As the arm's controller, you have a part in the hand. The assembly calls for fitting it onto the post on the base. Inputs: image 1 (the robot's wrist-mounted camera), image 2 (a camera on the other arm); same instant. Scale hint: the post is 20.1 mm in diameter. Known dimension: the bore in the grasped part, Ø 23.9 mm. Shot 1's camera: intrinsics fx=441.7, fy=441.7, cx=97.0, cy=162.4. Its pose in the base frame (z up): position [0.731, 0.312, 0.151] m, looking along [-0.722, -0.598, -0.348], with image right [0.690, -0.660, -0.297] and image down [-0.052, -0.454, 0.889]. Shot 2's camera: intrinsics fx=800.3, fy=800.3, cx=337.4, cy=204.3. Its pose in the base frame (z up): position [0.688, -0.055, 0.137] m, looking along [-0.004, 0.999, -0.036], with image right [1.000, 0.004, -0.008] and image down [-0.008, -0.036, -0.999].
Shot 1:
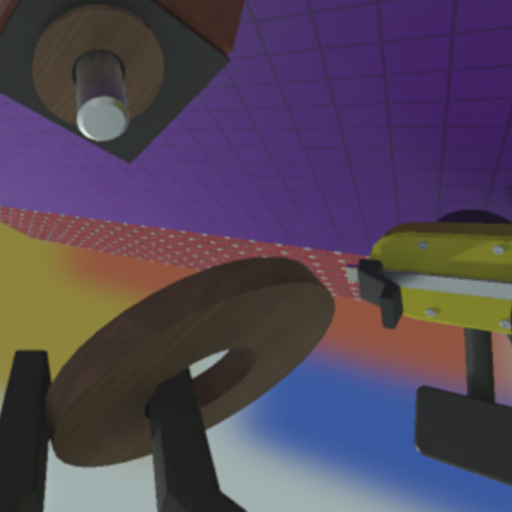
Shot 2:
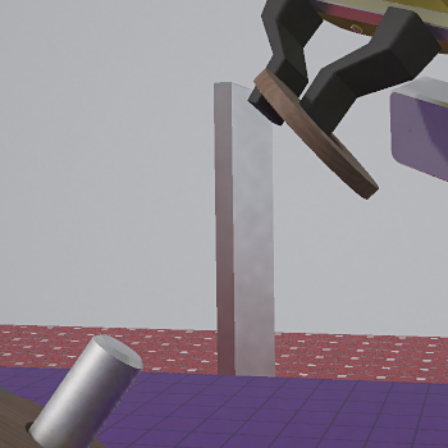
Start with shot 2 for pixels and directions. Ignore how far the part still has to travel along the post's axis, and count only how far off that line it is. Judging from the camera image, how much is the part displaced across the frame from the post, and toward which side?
13.8 mm toward the right

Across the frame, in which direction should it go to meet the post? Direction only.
left

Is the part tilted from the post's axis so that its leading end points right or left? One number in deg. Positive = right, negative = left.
-12

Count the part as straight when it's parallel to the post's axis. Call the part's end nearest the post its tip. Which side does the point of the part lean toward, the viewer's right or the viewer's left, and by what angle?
The viewer's left, 12°

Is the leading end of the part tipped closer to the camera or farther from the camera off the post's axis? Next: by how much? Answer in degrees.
farther, 14°

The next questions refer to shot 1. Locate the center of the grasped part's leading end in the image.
(186, 357)

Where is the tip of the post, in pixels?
(103, 122)

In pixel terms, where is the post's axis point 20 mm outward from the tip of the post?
(107, 155)

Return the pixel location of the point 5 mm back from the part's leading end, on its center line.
(199, 381)

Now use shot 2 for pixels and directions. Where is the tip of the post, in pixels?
(121, 347)

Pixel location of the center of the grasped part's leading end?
(311, 140)

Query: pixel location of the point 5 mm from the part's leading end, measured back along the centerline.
(321, 130)

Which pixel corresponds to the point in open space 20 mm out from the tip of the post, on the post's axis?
(155, 298)

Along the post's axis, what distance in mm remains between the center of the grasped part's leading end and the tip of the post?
96.4 mm

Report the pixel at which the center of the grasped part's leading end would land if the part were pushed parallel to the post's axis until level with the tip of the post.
(155, 369)

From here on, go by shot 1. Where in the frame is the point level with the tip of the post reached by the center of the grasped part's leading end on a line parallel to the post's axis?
(132, 100)

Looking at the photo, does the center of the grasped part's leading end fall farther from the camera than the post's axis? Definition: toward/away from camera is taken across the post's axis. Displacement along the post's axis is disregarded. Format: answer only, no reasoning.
no
